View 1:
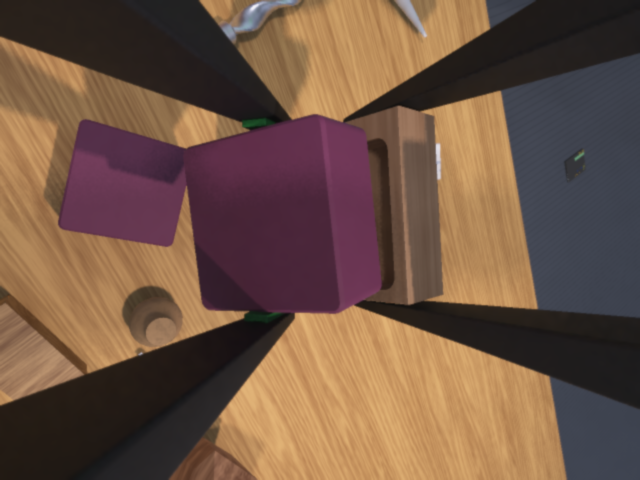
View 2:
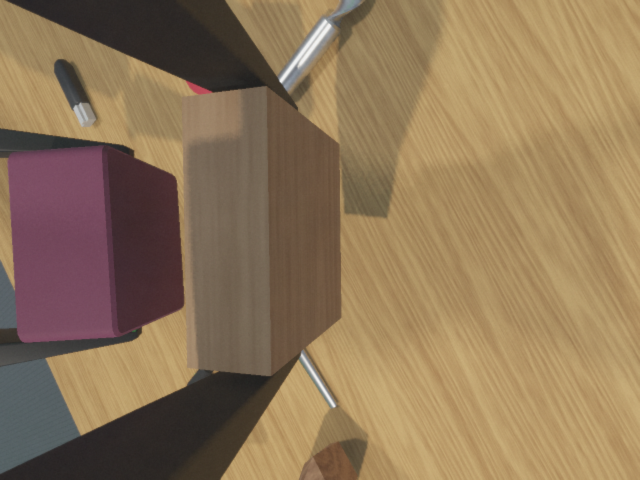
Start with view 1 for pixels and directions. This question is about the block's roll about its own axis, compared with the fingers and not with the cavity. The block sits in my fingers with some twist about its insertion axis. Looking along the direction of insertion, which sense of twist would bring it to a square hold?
Clockwise

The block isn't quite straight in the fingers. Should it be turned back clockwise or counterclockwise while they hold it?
It should be turned back clockwise, 5 degrees.

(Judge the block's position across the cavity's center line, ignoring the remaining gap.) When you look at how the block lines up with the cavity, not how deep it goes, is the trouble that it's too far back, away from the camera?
No

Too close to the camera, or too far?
Too close.

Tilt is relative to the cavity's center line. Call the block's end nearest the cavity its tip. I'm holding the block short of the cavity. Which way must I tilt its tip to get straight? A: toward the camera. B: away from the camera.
A

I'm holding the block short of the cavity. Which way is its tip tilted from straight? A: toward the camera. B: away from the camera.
B

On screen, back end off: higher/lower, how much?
Lower, 2°

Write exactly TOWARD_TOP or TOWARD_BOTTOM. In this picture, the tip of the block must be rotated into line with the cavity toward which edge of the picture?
TOWARD_BOTTOM

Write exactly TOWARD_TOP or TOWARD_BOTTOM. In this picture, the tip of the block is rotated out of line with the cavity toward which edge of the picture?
TOWARD_TOP
